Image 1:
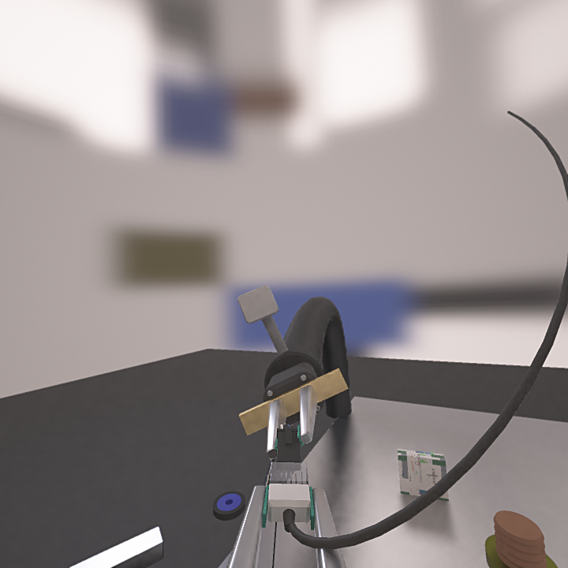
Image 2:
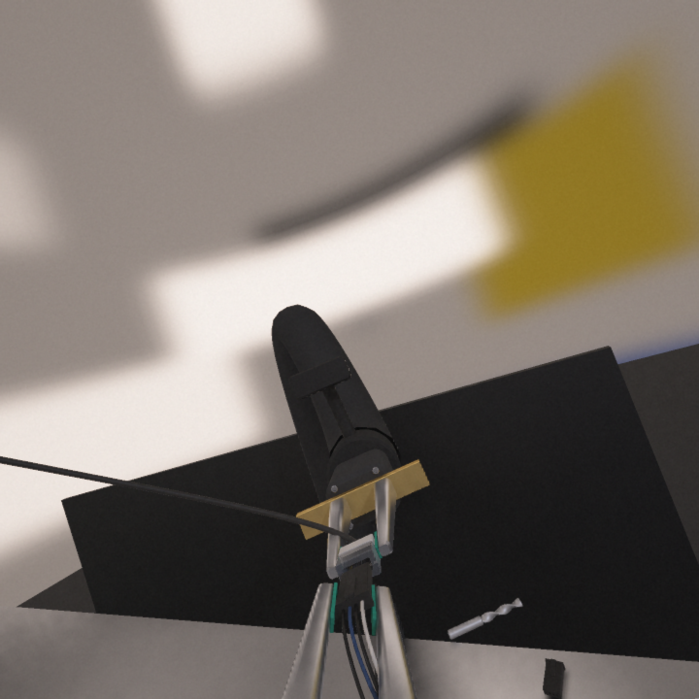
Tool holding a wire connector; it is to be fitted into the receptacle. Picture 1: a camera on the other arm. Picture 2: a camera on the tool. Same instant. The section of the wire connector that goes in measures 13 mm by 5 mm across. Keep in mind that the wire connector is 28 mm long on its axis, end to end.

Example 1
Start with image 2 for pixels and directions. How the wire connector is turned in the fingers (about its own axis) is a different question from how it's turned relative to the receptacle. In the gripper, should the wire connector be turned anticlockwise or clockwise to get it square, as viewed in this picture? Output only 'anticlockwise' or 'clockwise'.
clockwise
